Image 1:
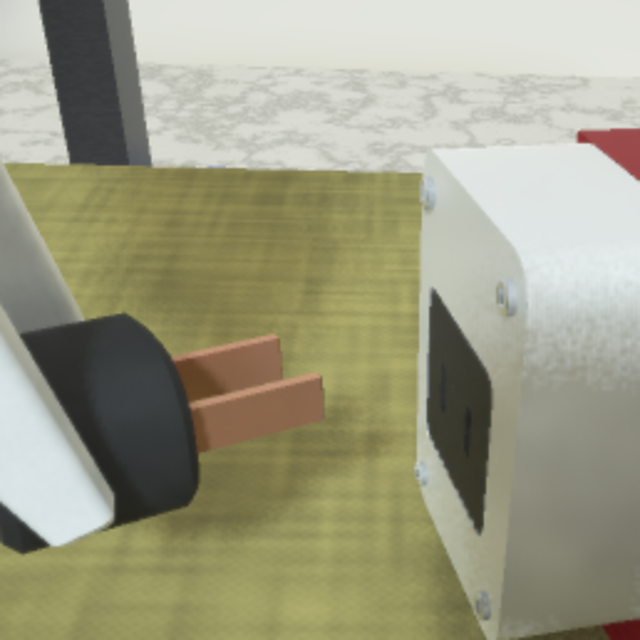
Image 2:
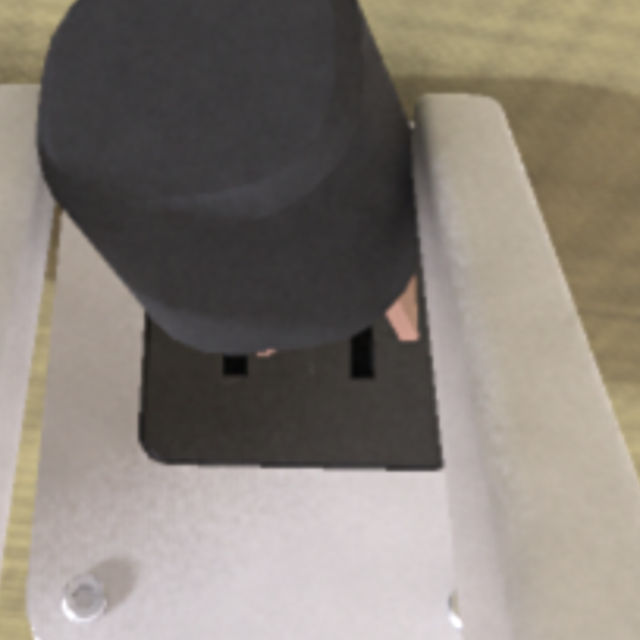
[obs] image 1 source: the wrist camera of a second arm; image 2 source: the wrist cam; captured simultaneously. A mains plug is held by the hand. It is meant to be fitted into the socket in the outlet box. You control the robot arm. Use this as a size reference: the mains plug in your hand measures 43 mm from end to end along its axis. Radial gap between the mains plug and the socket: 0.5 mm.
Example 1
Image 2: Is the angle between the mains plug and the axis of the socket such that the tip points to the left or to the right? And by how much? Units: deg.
17° right

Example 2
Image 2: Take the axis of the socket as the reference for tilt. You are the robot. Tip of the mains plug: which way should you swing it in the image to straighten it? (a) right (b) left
b

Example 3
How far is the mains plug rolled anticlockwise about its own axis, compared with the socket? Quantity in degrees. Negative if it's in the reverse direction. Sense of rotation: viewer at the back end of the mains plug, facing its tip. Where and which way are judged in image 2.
0

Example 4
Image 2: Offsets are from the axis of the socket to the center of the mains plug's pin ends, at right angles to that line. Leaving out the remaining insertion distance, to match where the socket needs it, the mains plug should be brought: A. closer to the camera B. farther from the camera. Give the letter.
B

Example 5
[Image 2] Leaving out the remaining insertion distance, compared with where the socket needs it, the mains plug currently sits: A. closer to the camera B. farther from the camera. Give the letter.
A
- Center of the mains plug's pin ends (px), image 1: (300, 375)
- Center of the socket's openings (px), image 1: (454, 409)
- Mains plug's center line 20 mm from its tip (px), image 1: (157, 410)
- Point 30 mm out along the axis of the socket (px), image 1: (241, 431)
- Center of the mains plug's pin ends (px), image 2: (337, 314)
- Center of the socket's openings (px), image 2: (298, 342)
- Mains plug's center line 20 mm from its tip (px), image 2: (277, 213)
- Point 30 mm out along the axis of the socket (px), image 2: (312, 203)
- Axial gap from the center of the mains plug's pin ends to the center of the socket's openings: 21.2 mm
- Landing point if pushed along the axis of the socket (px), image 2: (324, 403)
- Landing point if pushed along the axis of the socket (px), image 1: (451, 361)
